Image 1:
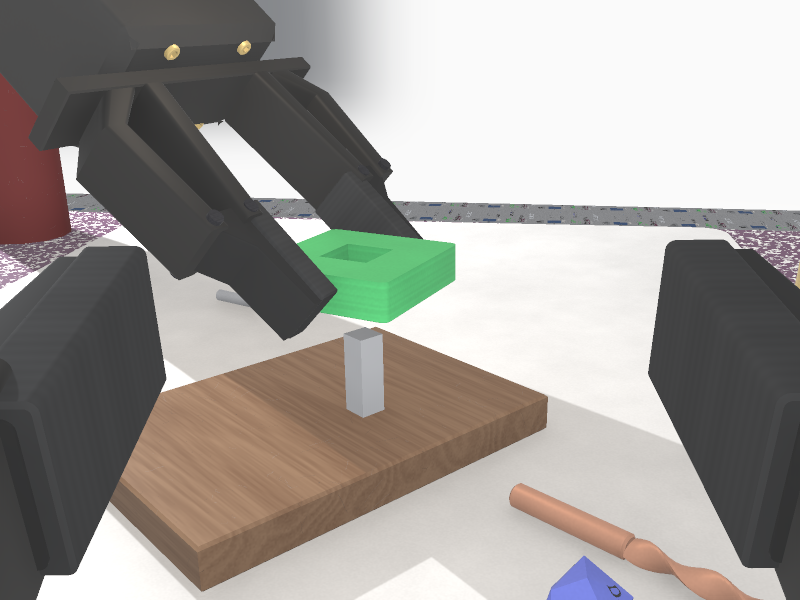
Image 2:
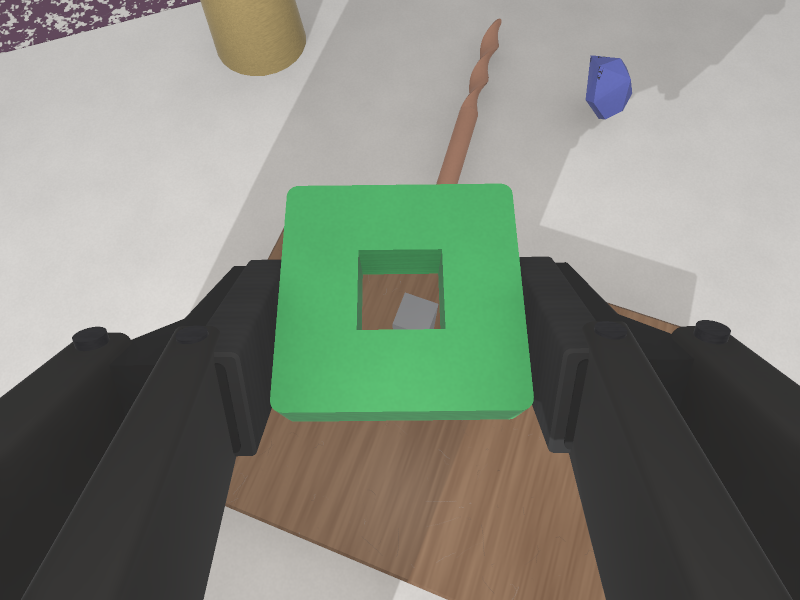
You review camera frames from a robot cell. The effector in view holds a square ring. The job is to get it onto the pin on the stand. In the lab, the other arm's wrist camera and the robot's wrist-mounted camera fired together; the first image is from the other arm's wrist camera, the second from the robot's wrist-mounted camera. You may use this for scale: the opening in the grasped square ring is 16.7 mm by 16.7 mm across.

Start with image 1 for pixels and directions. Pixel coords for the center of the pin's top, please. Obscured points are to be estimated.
(362, 333)

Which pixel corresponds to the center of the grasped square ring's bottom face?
(357, 289)

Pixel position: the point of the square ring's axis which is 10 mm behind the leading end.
(356, 259)

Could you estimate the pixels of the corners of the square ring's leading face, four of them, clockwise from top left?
(251, 301), (334, 262), (457, 279), (386, 324)

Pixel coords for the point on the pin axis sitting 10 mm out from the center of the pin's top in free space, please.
(362, 303)

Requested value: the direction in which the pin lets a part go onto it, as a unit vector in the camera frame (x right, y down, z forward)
[0.01, 0.94, 0.33]

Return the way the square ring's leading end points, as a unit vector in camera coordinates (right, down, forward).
[0.01, 0.94, 0.33]

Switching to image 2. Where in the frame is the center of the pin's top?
(415, 313)

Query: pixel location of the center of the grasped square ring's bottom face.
(400, 309)

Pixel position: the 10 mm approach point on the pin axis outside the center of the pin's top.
(416, 298)

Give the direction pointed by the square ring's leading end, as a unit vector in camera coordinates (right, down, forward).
[0.01, 0.36, 0.93]

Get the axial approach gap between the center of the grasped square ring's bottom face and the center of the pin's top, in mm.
12.9 mm

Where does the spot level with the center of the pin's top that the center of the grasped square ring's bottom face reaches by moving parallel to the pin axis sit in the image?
(401, 327)

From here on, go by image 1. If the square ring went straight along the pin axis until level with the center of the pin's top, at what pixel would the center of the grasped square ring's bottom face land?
(359, 328)

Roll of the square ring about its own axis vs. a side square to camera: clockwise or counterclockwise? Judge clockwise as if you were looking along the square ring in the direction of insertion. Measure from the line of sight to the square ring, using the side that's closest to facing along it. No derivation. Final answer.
clockwise

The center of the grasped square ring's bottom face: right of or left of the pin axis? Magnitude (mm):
left, 1.1 mm

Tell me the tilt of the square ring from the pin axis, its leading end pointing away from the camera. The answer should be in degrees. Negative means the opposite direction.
0

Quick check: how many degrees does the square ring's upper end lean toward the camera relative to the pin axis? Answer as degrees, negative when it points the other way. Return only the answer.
0

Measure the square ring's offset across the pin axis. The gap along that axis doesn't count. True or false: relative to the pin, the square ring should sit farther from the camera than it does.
False

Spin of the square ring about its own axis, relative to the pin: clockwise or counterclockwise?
counterclockwise

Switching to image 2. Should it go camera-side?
No.

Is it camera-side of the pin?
Yes.
